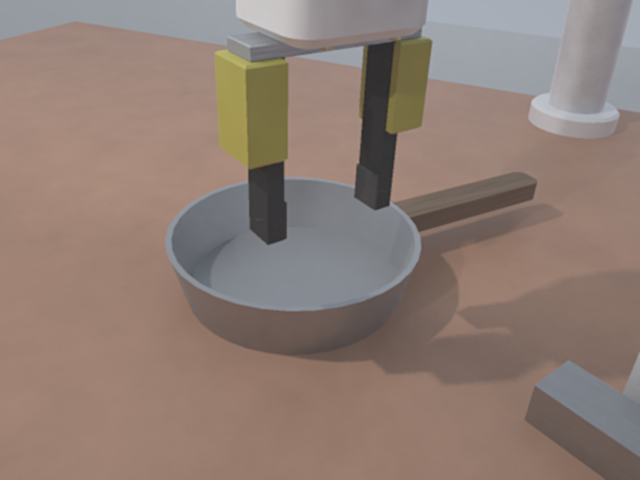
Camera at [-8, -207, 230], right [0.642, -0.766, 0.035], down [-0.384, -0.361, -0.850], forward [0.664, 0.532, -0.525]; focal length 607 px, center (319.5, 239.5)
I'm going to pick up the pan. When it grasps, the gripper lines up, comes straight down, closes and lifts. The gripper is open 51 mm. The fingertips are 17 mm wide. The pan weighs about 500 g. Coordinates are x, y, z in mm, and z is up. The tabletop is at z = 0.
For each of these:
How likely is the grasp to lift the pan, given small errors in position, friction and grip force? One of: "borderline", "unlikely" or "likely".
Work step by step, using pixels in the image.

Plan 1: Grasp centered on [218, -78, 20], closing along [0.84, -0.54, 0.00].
Open fingertips: [349, 331] and [435, 315]
Their height above the table: 20 mm
Way in: a finger hits the pan at [348, 304].
Answer: unlikely
